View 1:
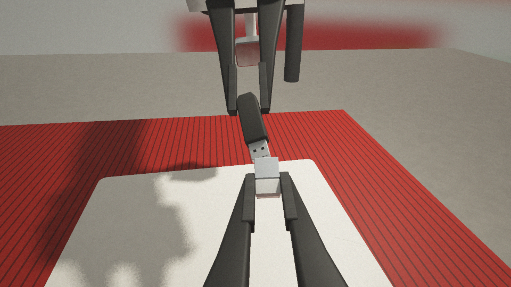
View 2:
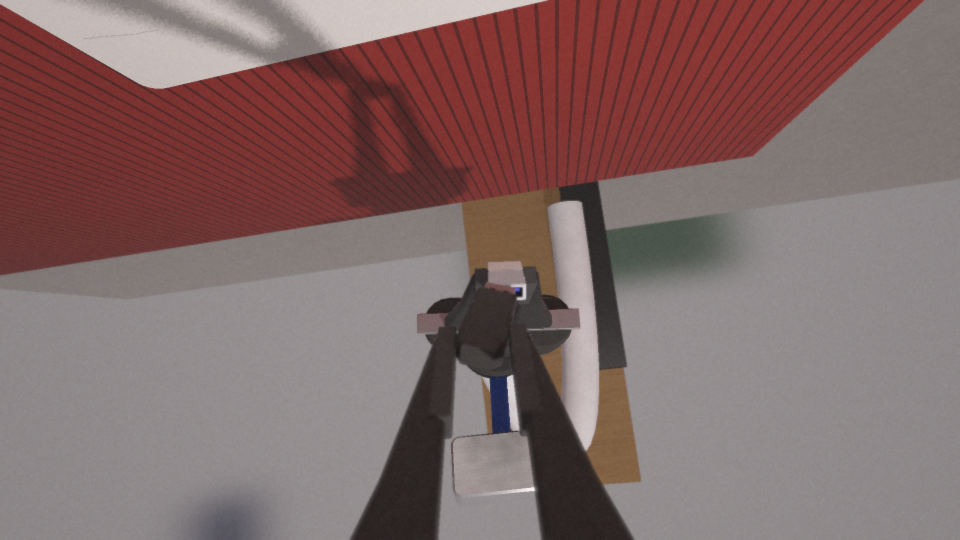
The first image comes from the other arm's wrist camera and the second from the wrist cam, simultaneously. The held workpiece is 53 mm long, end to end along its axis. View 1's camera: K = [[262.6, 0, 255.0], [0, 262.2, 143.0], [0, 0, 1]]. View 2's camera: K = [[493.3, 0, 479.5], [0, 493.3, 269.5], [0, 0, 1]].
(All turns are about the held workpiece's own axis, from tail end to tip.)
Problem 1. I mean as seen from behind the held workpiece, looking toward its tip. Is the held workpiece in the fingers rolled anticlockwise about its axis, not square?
No

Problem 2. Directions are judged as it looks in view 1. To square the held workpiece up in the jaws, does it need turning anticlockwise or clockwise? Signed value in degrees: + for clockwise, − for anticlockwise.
10.6

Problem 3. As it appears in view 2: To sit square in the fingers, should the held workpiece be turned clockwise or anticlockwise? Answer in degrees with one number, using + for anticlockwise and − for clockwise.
10.6
